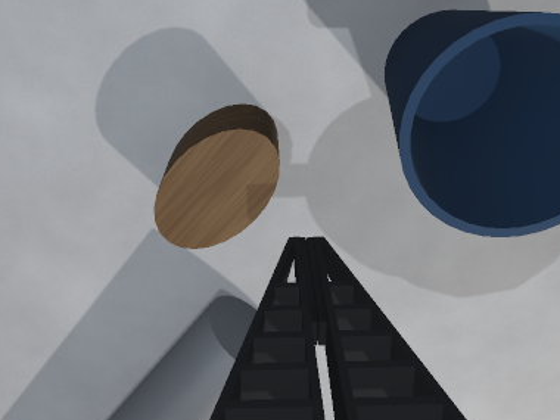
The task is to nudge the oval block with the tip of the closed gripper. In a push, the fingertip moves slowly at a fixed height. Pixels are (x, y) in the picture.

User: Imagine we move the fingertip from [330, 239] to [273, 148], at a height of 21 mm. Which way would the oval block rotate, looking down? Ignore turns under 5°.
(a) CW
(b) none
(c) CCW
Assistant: c

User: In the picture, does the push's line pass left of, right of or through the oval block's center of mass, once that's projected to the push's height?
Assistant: Right of it

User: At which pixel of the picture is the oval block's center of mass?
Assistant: [218, 174]

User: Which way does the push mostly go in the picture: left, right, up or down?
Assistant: up
